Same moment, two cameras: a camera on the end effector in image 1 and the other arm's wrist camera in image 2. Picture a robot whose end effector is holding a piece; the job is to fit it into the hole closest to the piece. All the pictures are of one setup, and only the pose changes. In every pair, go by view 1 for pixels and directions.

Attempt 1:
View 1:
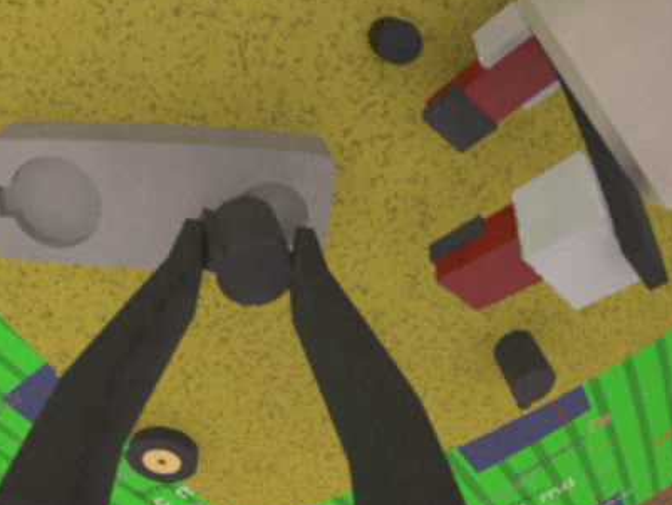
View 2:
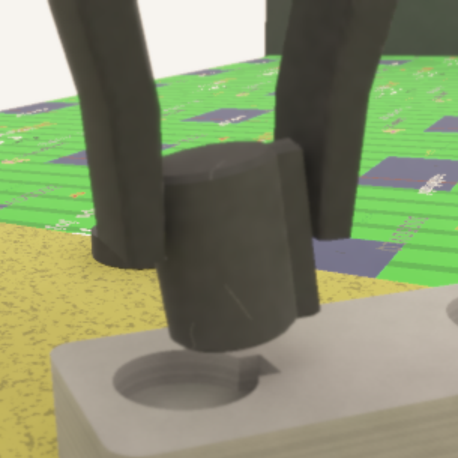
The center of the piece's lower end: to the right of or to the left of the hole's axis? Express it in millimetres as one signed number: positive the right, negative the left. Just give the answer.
-10.0
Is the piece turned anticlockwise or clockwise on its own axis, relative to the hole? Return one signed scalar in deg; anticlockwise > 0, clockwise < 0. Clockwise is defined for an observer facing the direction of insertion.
-17
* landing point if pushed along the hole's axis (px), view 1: (243, 215)

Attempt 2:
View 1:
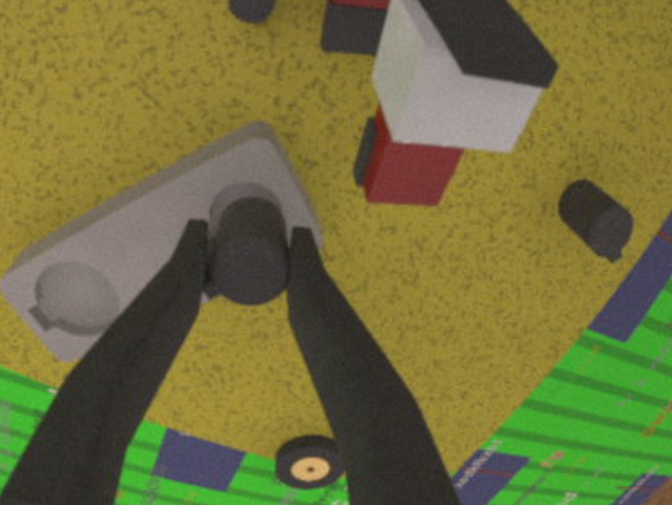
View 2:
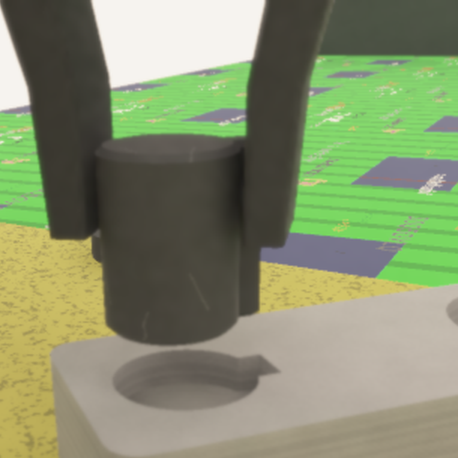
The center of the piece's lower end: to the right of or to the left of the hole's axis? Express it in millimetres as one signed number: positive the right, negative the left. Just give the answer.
2.3
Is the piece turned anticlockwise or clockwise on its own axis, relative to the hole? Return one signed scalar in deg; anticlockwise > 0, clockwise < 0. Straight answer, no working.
-1
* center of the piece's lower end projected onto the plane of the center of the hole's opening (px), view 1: (252, 213)

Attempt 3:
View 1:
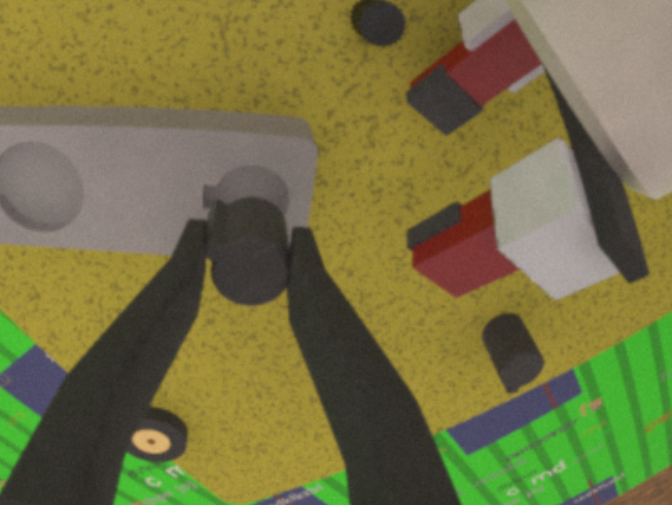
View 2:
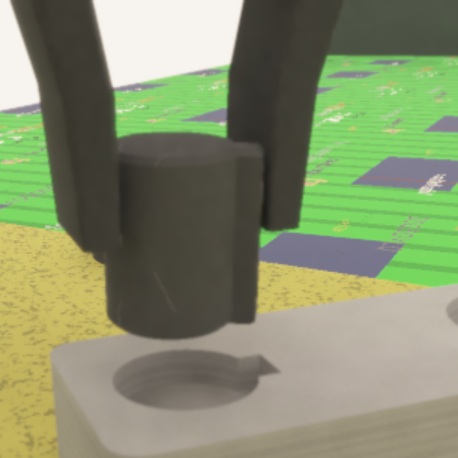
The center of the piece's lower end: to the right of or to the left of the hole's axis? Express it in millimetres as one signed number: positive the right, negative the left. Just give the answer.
0.5
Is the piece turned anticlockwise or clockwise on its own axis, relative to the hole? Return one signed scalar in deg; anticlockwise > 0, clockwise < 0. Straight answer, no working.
-29
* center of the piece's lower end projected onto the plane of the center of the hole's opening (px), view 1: (252, 213)

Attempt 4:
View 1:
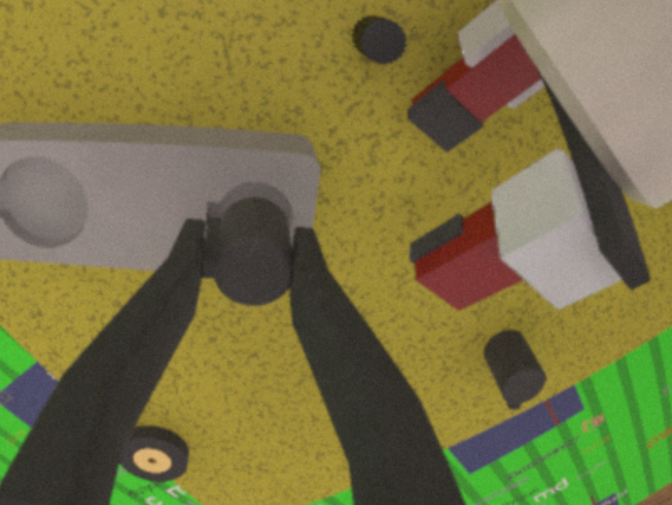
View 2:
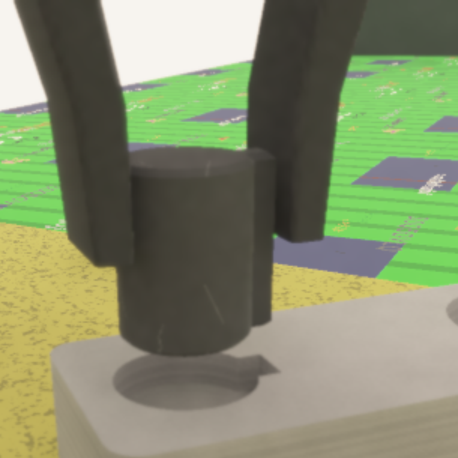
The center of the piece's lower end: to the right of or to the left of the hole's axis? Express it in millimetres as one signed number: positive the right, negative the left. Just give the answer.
0.0
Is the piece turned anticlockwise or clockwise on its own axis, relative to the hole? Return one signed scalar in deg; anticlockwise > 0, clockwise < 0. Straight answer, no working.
0
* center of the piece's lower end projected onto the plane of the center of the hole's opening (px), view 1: (254, 216)

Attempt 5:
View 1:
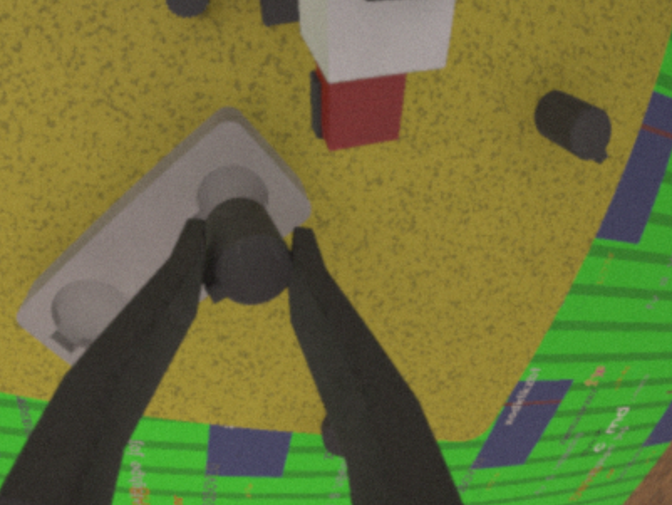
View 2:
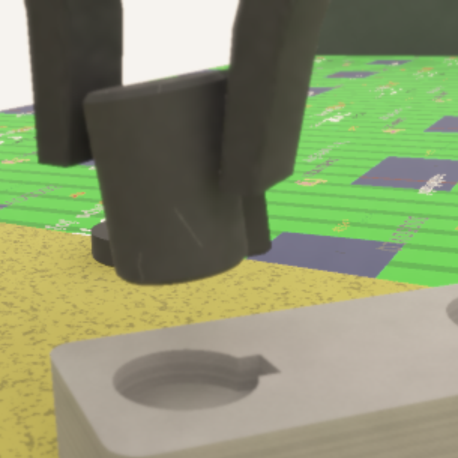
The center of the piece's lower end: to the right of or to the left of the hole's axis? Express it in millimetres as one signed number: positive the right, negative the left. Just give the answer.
1.0
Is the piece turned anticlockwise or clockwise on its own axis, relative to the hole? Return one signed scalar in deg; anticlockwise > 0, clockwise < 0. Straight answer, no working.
-13
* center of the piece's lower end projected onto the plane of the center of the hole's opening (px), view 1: (235, 204)

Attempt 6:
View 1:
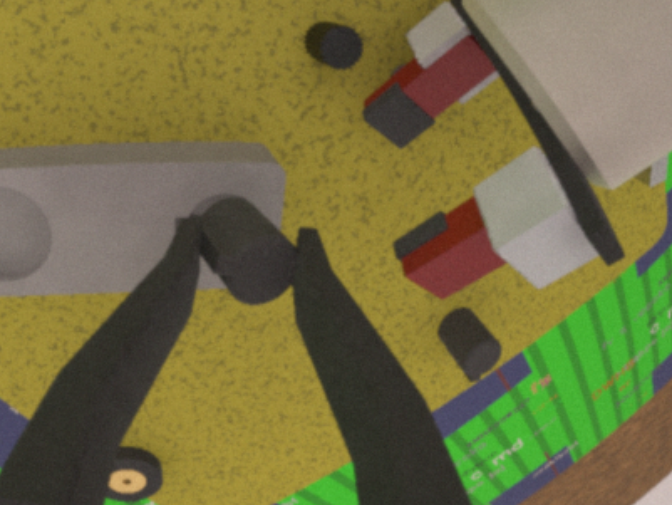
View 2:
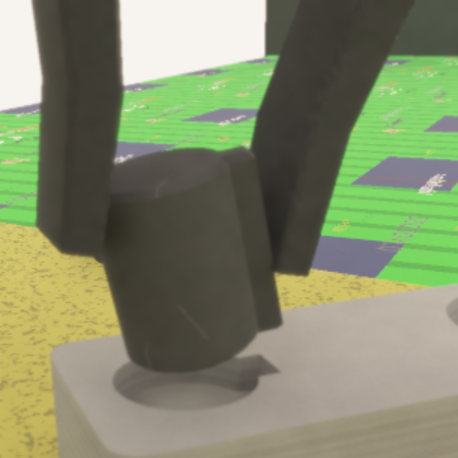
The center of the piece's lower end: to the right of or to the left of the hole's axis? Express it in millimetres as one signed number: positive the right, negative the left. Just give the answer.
1.5
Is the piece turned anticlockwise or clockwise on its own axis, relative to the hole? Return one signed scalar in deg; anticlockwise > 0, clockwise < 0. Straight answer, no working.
-17
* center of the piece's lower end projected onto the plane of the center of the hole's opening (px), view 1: (224, 217)
